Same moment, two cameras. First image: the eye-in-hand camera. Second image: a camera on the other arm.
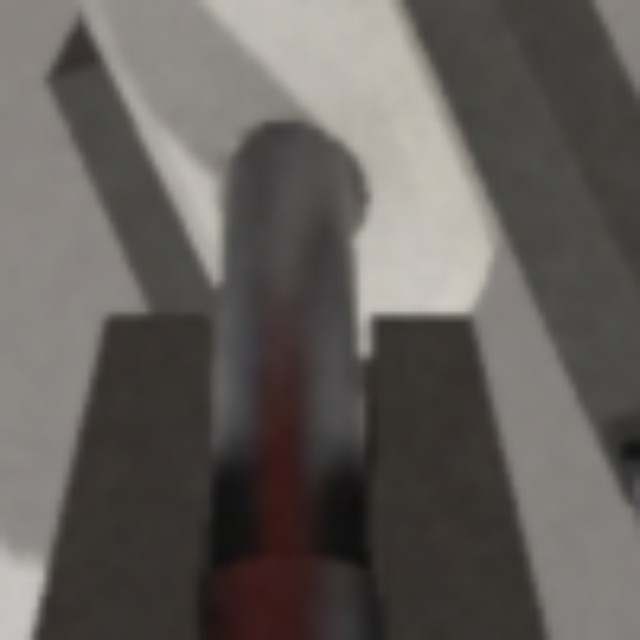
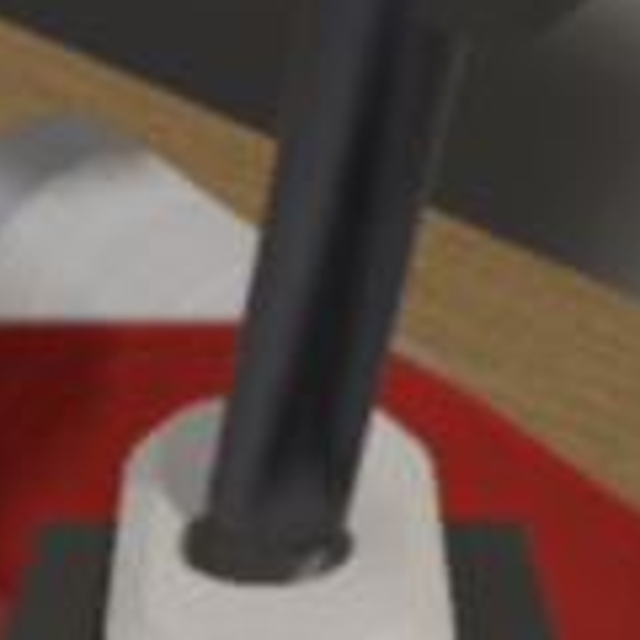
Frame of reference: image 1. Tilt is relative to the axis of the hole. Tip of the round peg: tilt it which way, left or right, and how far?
10° to the right

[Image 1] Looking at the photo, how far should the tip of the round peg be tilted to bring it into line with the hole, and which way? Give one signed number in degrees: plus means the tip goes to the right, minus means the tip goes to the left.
10°

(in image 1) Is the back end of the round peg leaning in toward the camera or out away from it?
toward

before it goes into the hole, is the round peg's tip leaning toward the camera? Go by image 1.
no

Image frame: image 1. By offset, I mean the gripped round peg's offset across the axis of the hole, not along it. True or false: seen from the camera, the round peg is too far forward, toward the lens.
True
